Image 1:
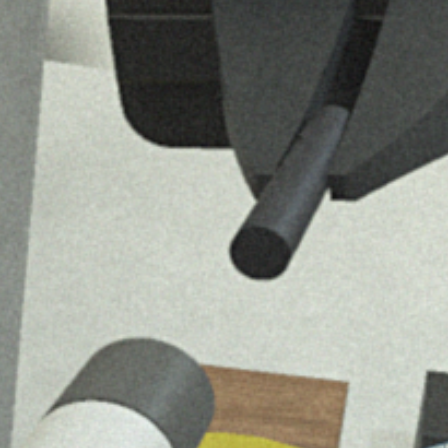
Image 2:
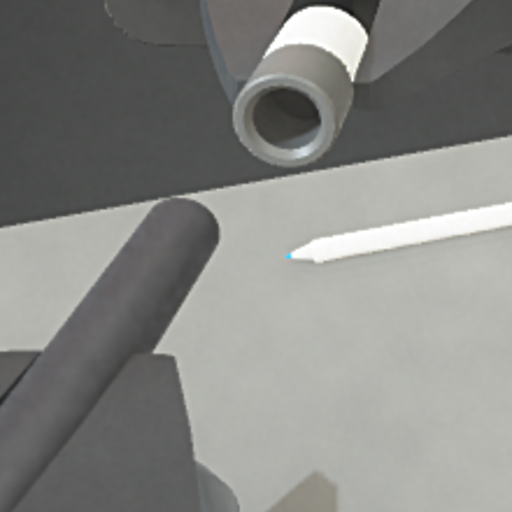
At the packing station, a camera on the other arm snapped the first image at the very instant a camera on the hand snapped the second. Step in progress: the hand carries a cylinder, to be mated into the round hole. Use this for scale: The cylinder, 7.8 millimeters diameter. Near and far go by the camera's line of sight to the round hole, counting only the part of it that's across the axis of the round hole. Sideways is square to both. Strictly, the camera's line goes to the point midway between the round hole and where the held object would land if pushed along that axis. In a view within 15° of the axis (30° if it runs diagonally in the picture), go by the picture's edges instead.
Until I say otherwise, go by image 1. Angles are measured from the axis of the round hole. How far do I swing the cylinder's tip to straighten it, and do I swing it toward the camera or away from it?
2°, toward the camera
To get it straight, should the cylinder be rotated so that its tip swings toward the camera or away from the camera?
Toward the camera
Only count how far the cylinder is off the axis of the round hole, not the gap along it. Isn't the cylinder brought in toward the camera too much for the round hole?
Yes
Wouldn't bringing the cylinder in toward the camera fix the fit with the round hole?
No
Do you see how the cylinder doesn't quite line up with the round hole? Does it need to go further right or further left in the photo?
It needs to go further left.
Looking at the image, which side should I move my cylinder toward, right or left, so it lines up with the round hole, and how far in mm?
Left, 2.0 mm
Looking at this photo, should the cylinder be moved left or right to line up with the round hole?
It should be moved left.
